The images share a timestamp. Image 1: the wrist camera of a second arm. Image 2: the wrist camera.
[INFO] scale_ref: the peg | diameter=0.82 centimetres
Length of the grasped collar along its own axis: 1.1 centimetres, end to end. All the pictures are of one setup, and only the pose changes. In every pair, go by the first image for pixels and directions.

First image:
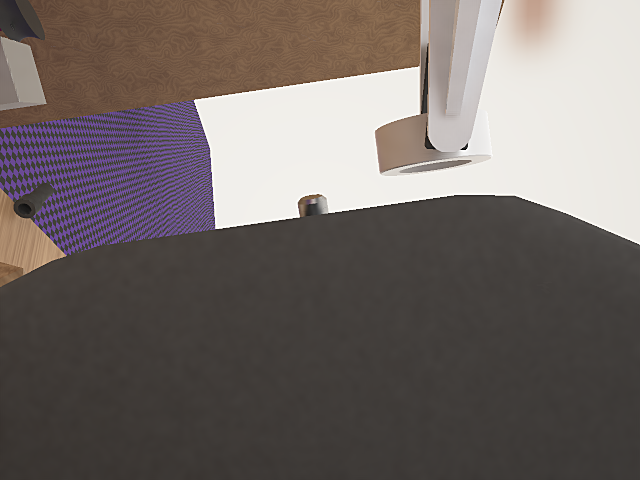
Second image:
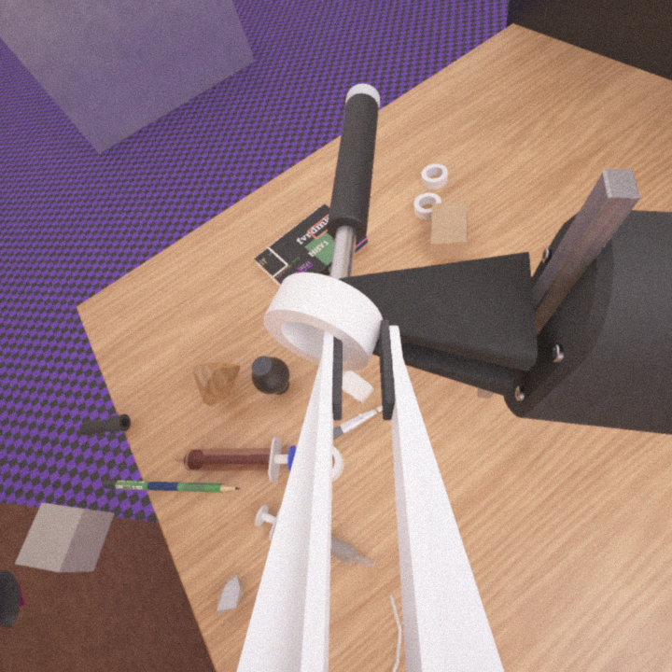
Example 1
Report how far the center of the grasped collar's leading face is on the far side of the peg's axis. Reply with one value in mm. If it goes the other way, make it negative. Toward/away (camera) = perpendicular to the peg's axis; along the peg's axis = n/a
-2.0

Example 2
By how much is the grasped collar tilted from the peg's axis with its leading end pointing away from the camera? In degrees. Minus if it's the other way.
-15

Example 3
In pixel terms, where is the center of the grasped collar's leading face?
[434, 166]

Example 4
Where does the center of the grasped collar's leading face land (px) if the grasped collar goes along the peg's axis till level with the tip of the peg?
[435, 181]

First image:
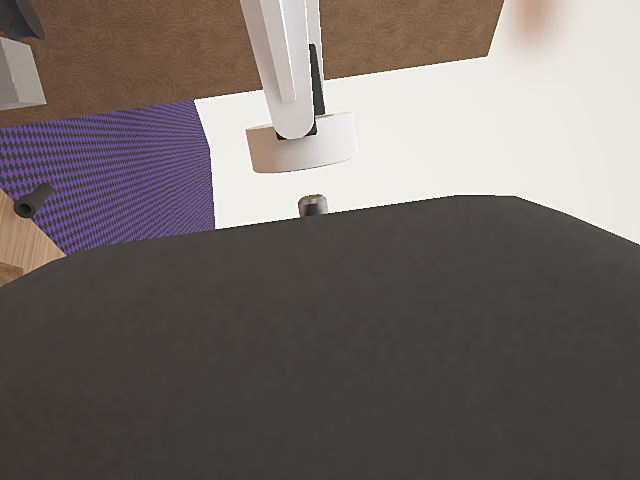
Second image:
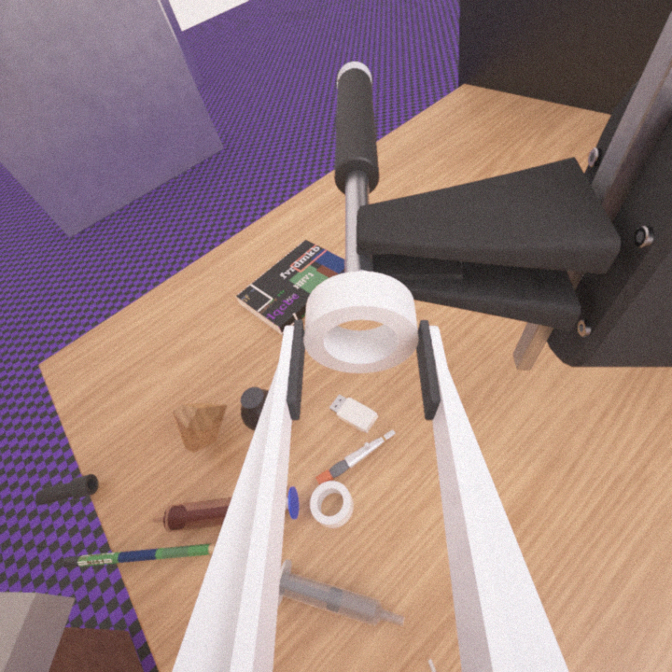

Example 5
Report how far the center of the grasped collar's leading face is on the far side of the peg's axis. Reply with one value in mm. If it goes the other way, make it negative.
0.0

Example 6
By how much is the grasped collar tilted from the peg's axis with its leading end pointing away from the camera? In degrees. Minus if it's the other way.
0

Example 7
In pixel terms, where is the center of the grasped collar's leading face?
[305, 162]

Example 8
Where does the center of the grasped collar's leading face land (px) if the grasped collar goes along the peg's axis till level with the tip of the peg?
[311, 196]

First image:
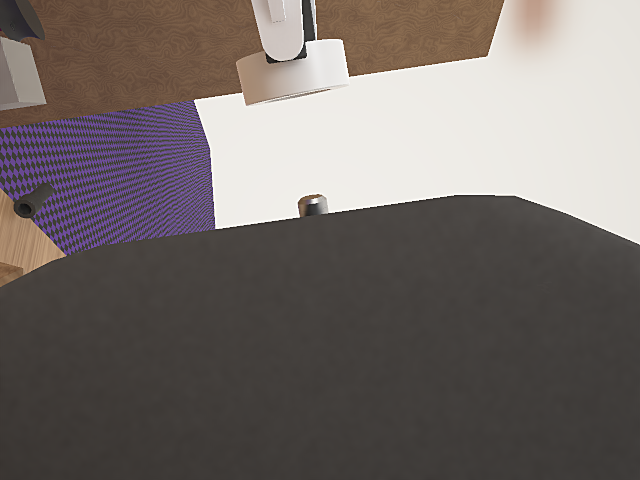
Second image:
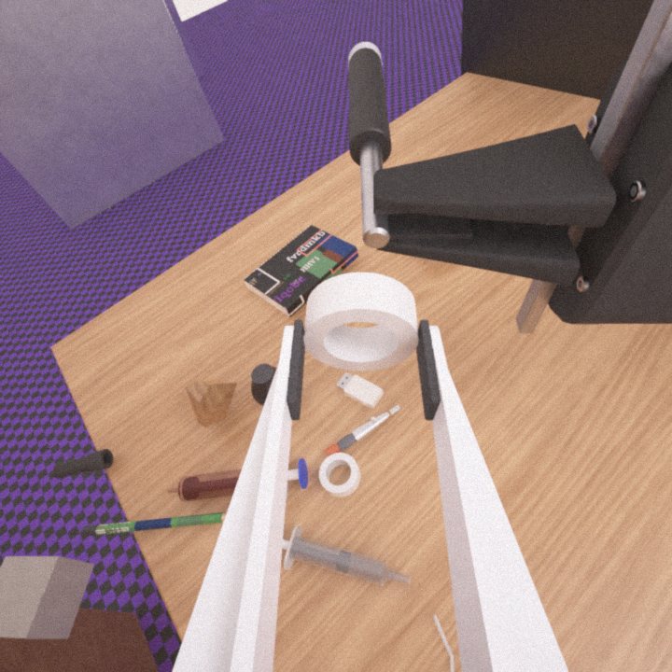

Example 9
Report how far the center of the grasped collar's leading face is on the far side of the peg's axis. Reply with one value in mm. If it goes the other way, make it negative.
5.1

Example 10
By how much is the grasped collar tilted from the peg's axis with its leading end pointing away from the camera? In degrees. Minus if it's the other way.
-1

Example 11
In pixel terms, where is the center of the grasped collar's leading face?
[297, 95]

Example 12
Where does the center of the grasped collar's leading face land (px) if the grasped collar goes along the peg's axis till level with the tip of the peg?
[313, 192]
